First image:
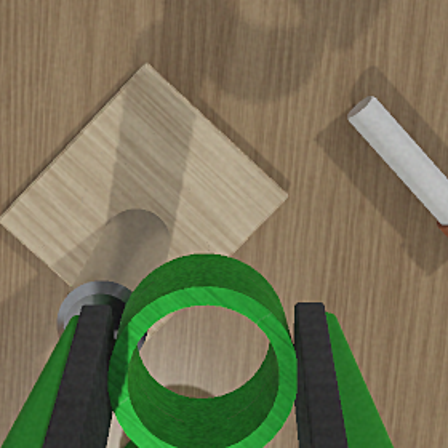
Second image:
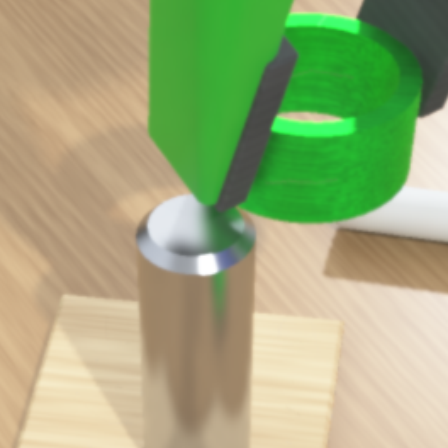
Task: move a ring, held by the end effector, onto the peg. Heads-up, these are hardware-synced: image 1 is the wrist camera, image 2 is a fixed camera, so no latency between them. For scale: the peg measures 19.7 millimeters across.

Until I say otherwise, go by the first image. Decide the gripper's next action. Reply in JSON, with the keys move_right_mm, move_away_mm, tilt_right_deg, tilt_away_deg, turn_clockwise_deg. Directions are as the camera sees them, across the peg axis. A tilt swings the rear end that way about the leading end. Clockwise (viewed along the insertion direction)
{"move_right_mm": -21.3, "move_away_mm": 5.7, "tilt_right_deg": -2, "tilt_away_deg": 1, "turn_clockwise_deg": 0}
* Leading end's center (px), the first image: (203, 334)
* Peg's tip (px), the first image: (100, 329)
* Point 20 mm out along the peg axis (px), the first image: (78, 383)
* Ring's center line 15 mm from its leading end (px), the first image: (203, 373)
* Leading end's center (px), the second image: (304, 160)
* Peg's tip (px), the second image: (195, 224)
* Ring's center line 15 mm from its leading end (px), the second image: (310, 82)
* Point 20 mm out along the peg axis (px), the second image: (195, 123)
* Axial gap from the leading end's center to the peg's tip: 2.7 mm
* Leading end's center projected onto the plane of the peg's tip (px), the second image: (303, 173)
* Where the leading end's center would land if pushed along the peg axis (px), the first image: (204, 327)
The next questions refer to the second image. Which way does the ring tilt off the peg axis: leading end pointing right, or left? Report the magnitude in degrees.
Left, 2°
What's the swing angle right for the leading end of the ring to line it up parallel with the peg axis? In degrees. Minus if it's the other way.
2
